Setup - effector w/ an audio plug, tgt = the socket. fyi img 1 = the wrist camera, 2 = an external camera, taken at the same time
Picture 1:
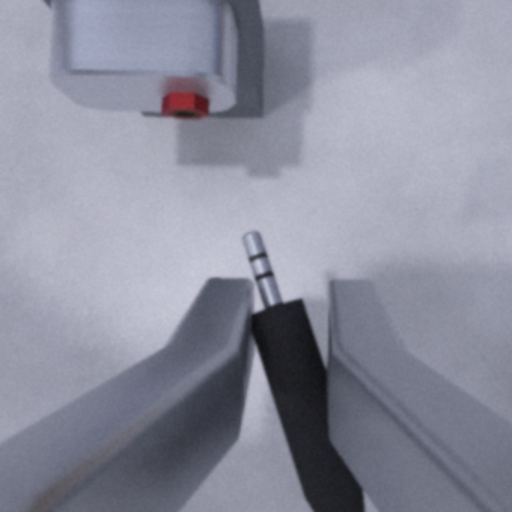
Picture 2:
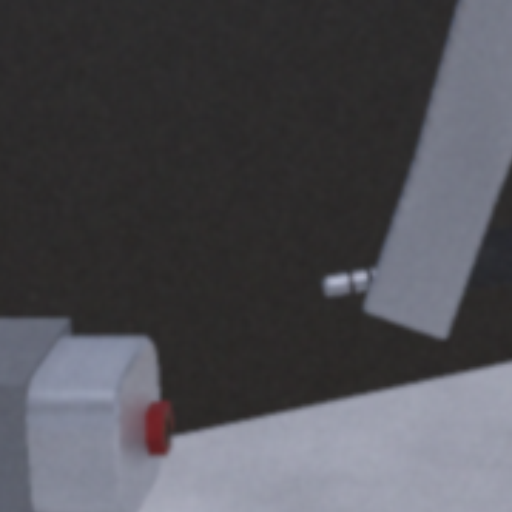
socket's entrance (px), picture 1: (185, 114)
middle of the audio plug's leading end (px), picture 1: (250, 233)
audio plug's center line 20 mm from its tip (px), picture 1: (285, 340)
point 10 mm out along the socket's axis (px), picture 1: (183, 160)
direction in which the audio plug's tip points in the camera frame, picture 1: [-0.32, -0.93, 0.16]
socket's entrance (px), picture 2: (167, 429)
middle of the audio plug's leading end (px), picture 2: (324, 287)
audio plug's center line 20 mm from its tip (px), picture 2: (432, 268)
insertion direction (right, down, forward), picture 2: [-0.98, -0.01, 0.21]
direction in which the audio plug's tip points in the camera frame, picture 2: [-0.98, 0.18, -0.07]
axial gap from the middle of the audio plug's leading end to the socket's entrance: 27.2 mm
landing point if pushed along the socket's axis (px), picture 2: (177, 286)
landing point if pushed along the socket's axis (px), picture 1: (253, 83)
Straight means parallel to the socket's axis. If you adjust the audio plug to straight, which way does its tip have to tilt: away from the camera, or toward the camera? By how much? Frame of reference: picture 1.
Toward the camera, 7 degrees
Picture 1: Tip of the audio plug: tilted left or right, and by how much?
Left by 19°
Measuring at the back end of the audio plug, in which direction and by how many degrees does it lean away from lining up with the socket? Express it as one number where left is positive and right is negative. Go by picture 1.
-19°
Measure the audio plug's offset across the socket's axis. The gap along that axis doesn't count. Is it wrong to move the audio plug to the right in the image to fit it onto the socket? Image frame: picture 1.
Yes
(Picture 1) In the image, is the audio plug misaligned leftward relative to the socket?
No
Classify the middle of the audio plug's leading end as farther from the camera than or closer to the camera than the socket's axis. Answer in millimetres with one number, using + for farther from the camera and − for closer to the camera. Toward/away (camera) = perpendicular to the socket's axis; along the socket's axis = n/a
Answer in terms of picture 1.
-23.9
